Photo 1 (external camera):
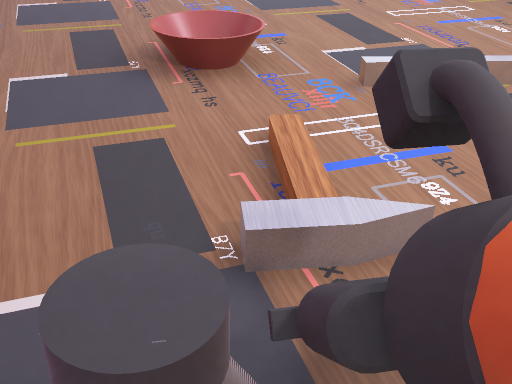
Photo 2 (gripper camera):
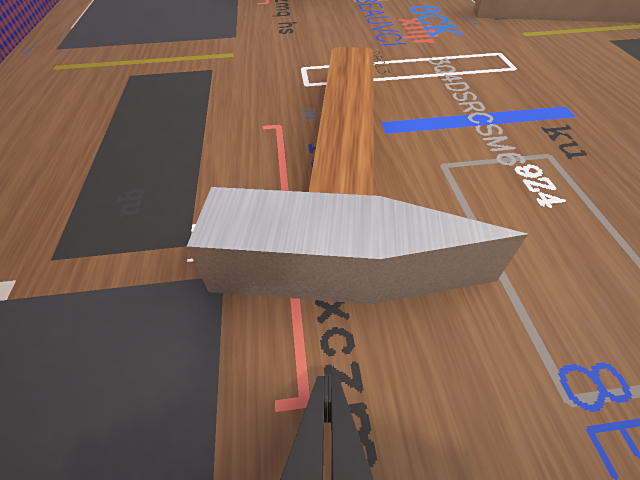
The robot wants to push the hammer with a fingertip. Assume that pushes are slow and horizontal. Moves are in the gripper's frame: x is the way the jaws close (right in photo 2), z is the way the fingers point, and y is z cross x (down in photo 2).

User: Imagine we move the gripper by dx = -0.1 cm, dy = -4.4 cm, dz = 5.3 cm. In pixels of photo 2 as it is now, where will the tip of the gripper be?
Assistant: (327, 226)

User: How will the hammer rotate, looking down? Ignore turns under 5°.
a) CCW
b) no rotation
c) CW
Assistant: b

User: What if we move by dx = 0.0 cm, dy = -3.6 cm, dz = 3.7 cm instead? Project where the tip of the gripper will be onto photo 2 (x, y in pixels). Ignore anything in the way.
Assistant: (328, 253)
